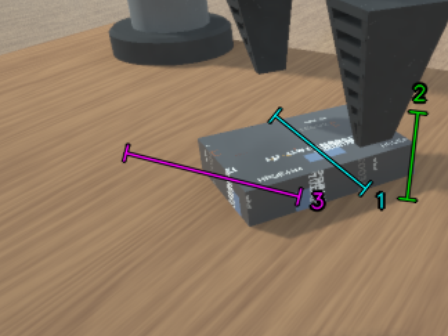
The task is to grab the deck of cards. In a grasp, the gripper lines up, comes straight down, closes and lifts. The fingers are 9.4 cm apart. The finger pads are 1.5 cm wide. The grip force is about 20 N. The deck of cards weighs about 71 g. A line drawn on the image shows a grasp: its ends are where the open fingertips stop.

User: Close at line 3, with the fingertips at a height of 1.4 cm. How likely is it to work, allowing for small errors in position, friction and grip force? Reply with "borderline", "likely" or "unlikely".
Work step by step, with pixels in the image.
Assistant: Open fingertips: (126, 153) and (299, 196)
Way in: clear.
The fingers overlap it by 0.3 cm from their tips.
They meet a corner or a slope.
That's too steep for friction to hold.
Answer: unlikely
